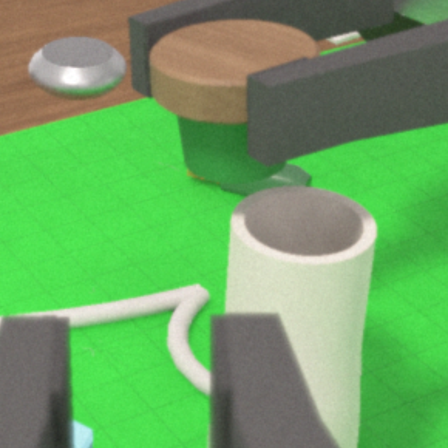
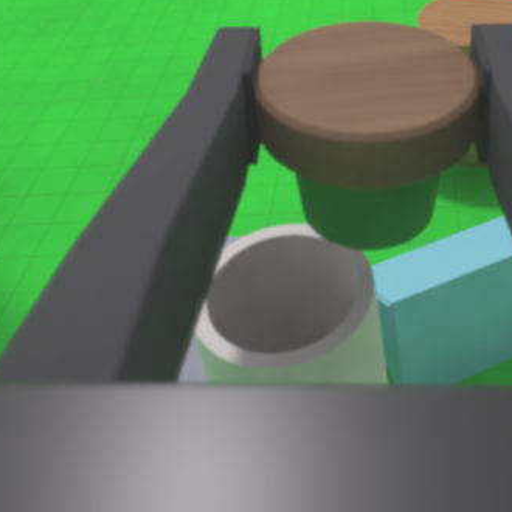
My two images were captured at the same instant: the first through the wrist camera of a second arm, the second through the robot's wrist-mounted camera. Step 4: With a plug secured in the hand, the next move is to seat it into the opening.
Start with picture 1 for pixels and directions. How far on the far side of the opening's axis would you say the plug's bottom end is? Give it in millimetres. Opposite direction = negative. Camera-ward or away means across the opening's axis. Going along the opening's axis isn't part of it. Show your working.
Picture 1: lower end at (235, 160), opening at (303, 223)
Picture 2: lower end at (368, 203), opening at (282, 289)
Let g be the gap along the axis, d the offset away from picture 1's camera, and s the offset to the right in picture 1
s ≈ -18.4 mm
In picture 1 it looks 14.3 mm out along the axis: 0.84 g + 0.54 d + 0.02 s = 14.3
In picture 2 it looks 11.7 mm out along the axis: 0.71 g - 0.56 d - 0.42 s = 11.7
Solving: g = 12.1 mm, d = 8.3 mm
So: 8.3

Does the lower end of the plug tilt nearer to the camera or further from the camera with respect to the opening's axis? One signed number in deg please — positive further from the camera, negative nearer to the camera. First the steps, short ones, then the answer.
If it were straight, the plug would be seen about 60° from end-on
It's seen about 63° from end-on
Its tail end leans 63 - 60 = 3° further from the camera, so its lower end points nearer to the camera
So: -3

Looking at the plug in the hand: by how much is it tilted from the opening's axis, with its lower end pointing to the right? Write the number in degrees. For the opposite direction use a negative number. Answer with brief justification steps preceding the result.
Lower end at (235, 160)
30 mm back along its center line: (234, 50)
If it were straight, that would be at (242, 53)
The difference has a component of 8.5 px to the left
At about 4.12 px/mm, that's 8.5 / 4.12 = 2.1 mm
Its tail end leans asin(2.1 / 30) = 4° that way, so its lower end points to the right
So: 4

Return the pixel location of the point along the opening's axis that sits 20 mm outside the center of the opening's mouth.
(310, 154)

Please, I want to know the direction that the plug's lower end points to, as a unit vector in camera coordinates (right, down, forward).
[0.06, 0.88, 0.47]

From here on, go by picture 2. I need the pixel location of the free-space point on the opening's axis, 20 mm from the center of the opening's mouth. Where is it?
(267, 208)

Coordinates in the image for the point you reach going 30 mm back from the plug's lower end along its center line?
(365, 72)

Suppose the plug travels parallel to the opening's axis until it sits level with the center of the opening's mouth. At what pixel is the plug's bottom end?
(374, 250)

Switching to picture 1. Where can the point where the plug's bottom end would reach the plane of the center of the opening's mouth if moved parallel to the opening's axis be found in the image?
(232, 200)
